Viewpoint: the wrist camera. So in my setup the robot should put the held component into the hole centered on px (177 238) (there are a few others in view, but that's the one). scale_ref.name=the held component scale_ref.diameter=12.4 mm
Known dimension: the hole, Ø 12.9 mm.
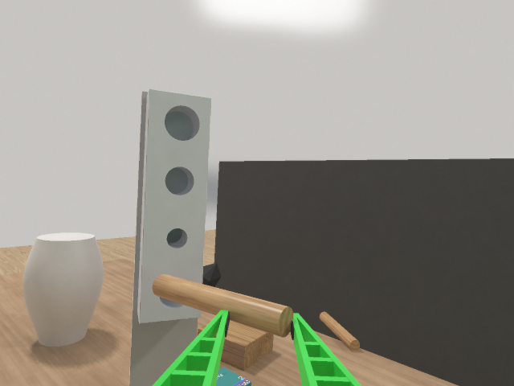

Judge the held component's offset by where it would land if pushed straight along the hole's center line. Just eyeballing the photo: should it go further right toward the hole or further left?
It should go further right.

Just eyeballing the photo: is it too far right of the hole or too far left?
It's too far left.

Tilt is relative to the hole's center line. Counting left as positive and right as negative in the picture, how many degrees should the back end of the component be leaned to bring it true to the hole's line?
31.2°

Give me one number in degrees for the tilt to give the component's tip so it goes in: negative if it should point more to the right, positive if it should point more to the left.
-31.2°

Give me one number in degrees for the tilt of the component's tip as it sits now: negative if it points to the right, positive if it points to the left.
+31.2°

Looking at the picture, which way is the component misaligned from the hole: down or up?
Down

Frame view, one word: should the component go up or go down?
up

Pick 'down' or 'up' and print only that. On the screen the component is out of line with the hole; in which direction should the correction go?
up
